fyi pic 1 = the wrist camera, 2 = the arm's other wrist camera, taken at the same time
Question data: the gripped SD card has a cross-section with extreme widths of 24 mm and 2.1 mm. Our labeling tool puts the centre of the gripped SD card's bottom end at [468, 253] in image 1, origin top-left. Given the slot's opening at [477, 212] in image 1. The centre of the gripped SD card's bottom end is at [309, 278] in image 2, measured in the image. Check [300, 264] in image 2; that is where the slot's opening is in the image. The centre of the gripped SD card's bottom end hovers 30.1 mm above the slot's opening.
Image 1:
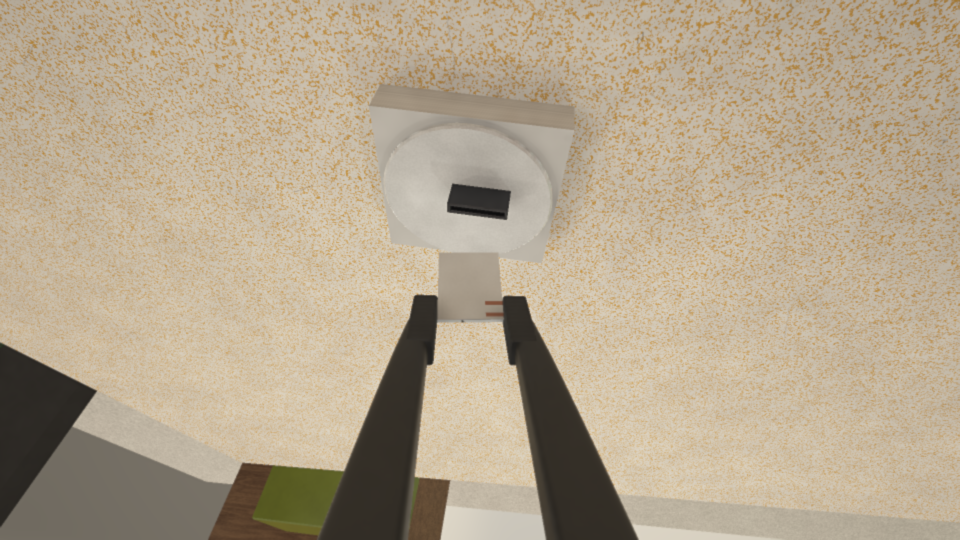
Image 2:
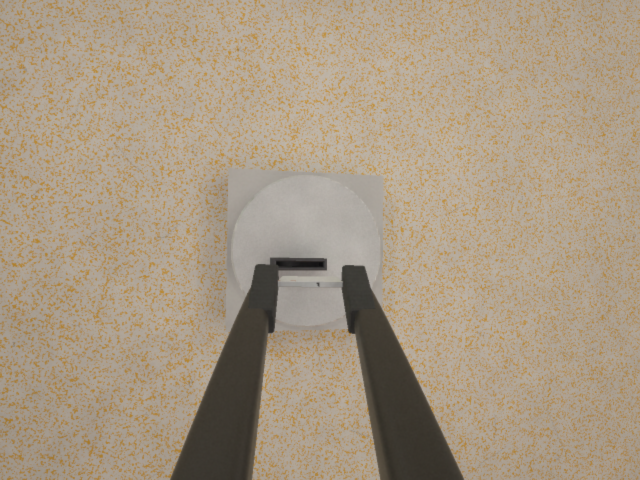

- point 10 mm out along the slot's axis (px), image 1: [474, 227]
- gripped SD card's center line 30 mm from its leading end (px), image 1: [470, 316]
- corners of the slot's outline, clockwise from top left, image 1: [450, 206], [503, 213], [503, 217], [450, 210]
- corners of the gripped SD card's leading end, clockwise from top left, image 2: [282, 276], [337, 276], [337, 281], [282, 280]
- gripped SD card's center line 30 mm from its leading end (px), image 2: [310, 284]
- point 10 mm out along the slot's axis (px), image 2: [303, 264]
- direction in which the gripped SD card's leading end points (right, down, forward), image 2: [-0.03, 0.02, 1.00]
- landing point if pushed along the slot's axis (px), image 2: [299, 274]
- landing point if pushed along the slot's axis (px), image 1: [478, 203]
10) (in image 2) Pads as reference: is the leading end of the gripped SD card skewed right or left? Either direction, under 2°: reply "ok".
ok
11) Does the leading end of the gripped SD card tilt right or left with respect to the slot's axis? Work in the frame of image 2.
right
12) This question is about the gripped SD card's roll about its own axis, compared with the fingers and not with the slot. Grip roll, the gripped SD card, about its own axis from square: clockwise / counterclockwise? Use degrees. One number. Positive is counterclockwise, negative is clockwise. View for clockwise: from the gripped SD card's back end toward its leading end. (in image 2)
0
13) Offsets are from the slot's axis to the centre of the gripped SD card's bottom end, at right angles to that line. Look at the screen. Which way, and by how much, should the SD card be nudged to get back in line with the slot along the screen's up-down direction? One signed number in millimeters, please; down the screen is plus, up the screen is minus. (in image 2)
-5.4 mm
